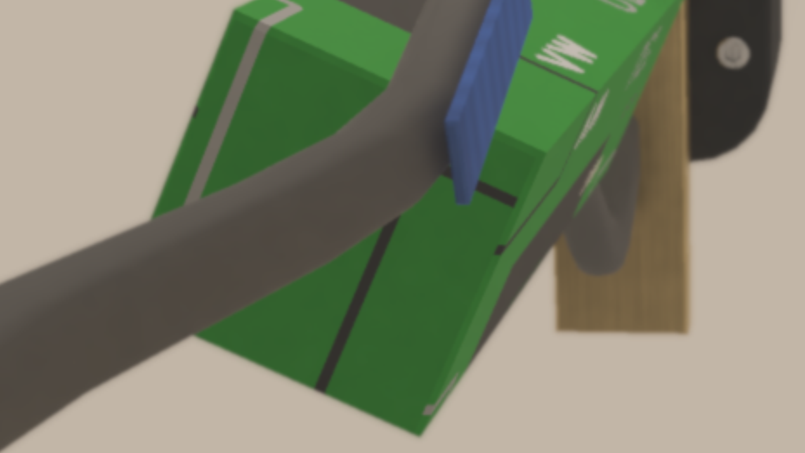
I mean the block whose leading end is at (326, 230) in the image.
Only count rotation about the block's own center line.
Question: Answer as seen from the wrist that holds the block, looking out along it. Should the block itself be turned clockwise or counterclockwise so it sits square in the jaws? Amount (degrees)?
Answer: 24° clockwise
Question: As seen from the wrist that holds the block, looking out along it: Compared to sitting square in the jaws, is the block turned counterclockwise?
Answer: yes
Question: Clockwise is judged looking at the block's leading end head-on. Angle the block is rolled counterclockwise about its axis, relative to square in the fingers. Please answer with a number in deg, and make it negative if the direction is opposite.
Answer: -24
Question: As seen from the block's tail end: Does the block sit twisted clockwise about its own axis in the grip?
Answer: no
